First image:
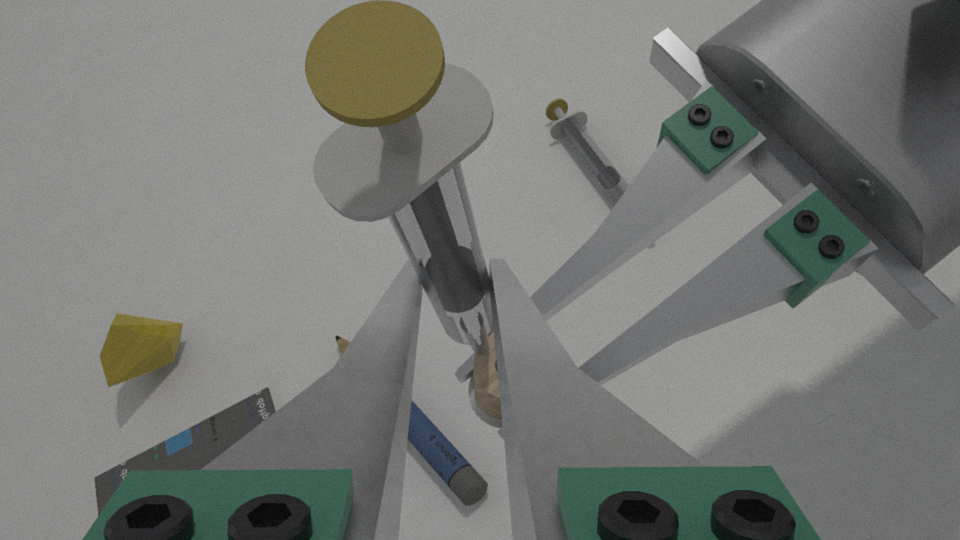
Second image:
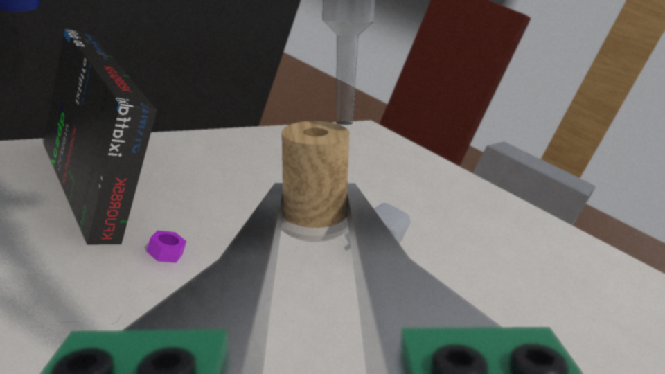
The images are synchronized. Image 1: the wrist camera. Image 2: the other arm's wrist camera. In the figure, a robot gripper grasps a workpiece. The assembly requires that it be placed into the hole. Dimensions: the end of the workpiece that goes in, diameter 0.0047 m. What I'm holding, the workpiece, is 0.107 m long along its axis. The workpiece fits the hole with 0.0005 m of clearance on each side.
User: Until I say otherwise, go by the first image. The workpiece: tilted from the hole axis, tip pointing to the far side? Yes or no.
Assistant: yes
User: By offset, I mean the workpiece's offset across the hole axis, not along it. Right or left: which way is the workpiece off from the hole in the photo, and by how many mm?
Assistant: Left, 6 mm
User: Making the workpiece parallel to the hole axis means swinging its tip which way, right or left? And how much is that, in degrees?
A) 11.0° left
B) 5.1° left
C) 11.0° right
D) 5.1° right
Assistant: B
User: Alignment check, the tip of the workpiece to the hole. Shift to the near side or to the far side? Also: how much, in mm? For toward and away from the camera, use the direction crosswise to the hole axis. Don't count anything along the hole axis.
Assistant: 3 mm to the near side
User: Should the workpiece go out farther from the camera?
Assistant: No
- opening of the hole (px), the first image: [508, 364]
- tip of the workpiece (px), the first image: [480, 346]
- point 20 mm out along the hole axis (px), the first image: [510, 335]
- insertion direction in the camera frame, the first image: [0.00, 0.40, 0.92]
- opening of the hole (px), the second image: [315, 132]
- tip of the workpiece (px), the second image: [344, 123]
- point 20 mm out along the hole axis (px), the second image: [316, 41]
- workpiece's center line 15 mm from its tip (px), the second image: [346, 55]
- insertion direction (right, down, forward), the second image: [-0.03, 0.90, 0.44]
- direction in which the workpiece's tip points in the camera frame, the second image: [-0.03, 0.94, 0.34]
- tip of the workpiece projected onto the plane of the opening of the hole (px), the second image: [344, 128]
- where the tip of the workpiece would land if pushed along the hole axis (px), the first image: [480, 348]
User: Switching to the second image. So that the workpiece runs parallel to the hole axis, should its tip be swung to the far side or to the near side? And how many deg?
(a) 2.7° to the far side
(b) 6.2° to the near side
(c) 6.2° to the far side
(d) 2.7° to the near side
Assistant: c
